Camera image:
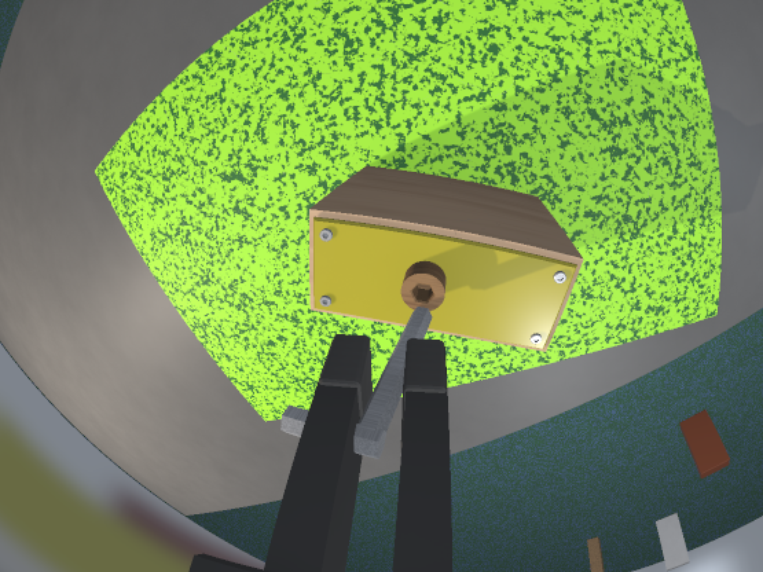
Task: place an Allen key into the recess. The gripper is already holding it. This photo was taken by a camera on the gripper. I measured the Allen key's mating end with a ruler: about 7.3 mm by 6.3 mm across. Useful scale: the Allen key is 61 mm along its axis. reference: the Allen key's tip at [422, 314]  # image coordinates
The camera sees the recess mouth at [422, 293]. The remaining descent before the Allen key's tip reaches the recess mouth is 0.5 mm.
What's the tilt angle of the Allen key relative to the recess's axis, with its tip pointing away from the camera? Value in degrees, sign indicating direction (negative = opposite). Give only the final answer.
2
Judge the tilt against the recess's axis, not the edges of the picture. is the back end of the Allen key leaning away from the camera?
no
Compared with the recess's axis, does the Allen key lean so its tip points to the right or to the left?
Right
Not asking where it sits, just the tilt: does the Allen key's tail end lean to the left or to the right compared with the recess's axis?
Left
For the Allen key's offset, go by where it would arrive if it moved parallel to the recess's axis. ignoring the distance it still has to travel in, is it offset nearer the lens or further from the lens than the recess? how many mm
further from the lens, 8.1 mm
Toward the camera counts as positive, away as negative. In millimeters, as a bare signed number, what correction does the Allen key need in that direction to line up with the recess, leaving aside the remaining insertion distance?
8.1
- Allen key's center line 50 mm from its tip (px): [376, 418]
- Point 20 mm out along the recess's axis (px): [416, 327]
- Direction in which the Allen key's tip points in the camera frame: [0.25, -0.52, 0.81]
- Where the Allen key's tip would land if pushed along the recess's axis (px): [422, 313]
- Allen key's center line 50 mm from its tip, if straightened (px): [401, 429]
